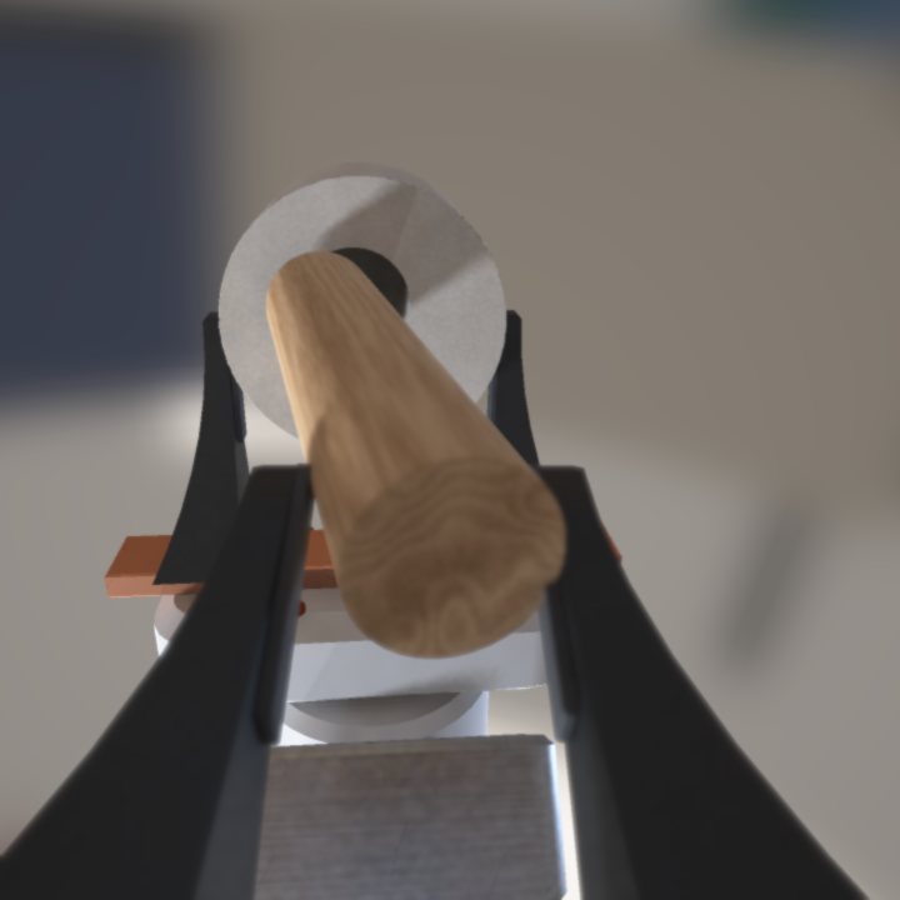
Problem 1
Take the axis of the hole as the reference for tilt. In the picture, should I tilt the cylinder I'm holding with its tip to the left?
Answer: No
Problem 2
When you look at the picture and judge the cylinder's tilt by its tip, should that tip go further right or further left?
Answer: The tip should go further right.
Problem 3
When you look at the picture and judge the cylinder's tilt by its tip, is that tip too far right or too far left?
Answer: The tip is too far left.
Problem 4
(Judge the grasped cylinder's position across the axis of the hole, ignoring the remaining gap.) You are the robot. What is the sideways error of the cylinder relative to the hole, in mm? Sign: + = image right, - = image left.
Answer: -6.1 mm
